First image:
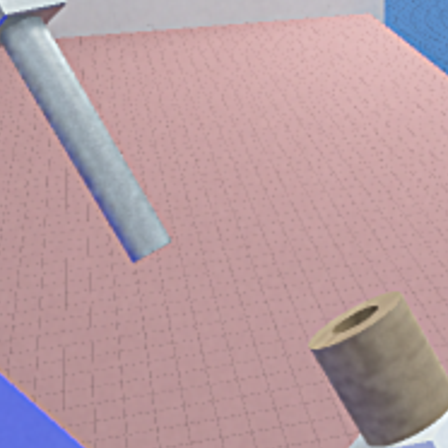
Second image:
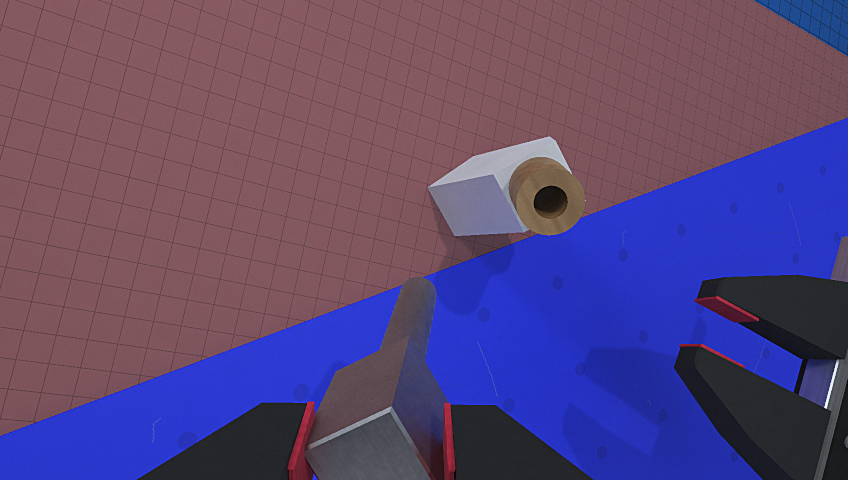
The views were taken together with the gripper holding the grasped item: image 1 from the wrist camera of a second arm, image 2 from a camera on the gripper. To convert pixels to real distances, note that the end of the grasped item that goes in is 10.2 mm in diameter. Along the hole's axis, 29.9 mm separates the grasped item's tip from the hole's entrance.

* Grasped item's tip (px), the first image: [152, 252]
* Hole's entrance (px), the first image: [354, 319]
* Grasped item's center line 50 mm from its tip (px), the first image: [34, 52]
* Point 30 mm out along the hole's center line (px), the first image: [278, 187]
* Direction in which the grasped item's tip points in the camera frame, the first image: [0.48, 0.86, 0.15]
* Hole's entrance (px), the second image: [550, 202]
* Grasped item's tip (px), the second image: [418, 294]
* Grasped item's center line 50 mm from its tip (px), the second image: [397, 374]
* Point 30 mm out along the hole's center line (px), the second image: [569, 227]
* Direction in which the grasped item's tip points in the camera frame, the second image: [0.09, -0.24, 0.97]
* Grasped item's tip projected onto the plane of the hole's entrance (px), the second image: [421, 261]
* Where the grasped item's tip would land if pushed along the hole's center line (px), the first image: [221, 362]
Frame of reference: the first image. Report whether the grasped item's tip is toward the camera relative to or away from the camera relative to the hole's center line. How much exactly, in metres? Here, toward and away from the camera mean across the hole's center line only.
Away, 0.0338 m
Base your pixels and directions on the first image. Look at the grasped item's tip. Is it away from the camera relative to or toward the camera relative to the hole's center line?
Away
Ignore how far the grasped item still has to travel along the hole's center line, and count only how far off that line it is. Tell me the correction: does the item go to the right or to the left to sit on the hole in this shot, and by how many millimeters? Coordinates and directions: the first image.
To the right, 29.2 millimeters
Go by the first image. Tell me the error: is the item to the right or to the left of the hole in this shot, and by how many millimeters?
To the left, 29.2 millimeters
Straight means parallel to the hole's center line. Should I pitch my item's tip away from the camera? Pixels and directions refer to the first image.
Yes.
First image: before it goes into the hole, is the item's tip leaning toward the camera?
yes
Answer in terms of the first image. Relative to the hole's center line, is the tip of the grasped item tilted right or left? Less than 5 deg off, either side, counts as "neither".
neither
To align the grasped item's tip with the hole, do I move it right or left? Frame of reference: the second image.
Right
